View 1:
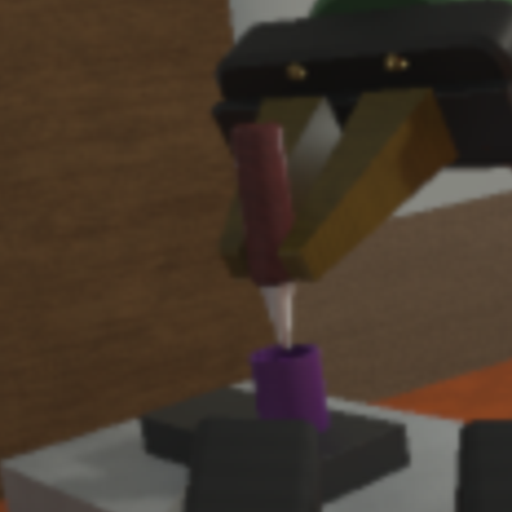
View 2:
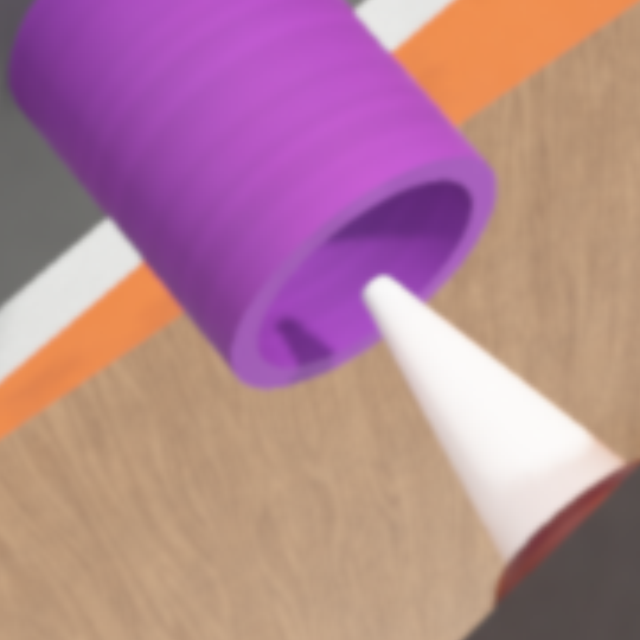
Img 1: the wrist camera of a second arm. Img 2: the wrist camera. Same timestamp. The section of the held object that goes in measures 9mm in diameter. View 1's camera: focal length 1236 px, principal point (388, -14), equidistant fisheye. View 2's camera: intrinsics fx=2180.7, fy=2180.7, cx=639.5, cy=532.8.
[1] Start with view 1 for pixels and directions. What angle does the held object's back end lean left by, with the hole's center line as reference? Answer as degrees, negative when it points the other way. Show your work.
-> Tip at (285, 347)
50 mm back along its center line: (260, 164)
If it were straight, that would be at (260, 164)
The difference has a component of 0.2 px right
At about 3.8 px/mm, that's 0.2 / 3.8 = 0.1 mm
Its back end leans asin(0.1 / 50) = 0° that way
So: 0

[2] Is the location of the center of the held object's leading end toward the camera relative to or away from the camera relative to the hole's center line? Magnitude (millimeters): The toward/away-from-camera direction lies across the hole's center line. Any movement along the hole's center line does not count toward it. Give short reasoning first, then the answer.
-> View 1: tip at (285, 347), hole at (283, 352)
View 2: tip at (375, 288), hole at (367, 276)
Let g be the gap along the axis, d the offset away from view 1's camera, and s the offset to the right in view 1
s ≈ 0.7 mm
In view 1 it looks 1.4 mm out along the axis: 0.97 g + 0.25 d = 1.4
In view 2 it looks -0.1 mm across the axis (right is positive): -0.79 d + 0.61 s = -0.1
Solving: g = 1.3 mm, d = 0.7 mm
So: Away, 0.7 mm

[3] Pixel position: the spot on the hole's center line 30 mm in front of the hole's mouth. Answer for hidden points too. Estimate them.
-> (268, 244)

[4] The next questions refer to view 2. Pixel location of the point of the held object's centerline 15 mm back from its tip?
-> (540, 483)

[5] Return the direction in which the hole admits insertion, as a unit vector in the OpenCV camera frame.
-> [-0.63, -0.74, 0.22]

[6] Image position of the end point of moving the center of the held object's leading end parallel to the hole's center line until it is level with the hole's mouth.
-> (362, 272)

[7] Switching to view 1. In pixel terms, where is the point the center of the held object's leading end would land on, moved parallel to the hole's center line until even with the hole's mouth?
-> (286, 351)
